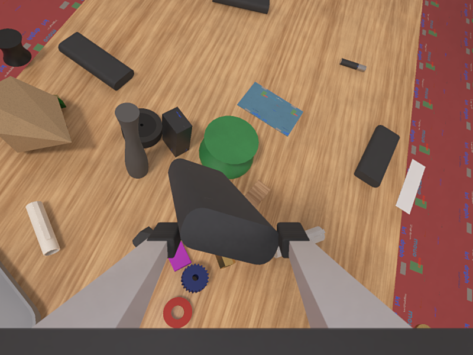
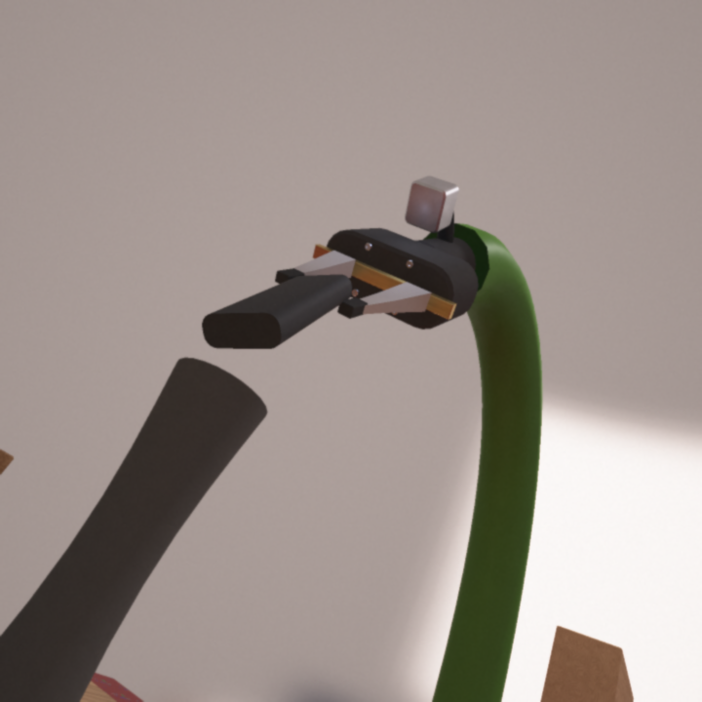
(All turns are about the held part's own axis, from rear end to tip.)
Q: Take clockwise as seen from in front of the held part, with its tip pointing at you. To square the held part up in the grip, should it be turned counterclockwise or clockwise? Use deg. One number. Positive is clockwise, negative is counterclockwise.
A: 22

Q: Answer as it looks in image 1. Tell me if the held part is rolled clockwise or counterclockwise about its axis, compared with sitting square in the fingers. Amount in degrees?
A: clockwise, 22°
